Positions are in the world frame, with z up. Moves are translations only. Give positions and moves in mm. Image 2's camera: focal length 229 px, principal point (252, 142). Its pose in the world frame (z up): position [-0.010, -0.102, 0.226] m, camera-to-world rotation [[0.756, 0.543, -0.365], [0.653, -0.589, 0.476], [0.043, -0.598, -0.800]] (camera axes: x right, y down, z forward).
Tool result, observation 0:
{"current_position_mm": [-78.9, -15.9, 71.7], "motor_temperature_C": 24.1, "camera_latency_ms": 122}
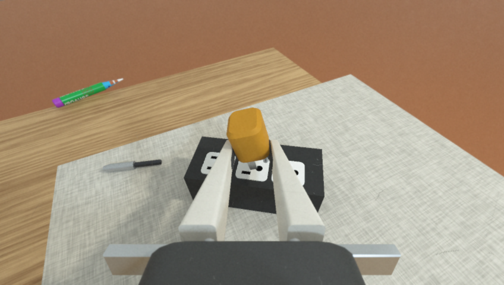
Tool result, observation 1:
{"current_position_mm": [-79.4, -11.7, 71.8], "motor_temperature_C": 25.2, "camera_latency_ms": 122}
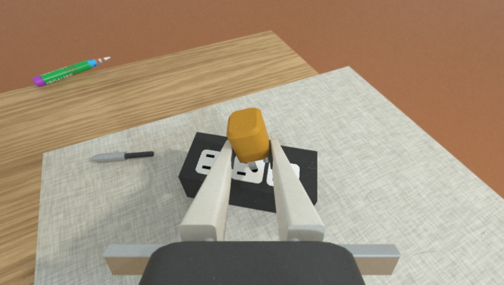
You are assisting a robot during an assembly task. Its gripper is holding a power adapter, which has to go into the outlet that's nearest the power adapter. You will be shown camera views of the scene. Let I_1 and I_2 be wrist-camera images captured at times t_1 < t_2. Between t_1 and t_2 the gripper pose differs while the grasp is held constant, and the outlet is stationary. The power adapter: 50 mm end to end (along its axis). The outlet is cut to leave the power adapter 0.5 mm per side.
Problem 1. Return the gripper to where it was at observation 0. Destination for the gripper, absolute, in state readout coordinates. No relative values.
[-78.9, -15.9, 71.7]

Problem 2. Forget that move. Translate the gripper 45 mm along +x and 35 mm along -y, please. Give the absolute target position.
[-34.4, -46.7, 71.8]
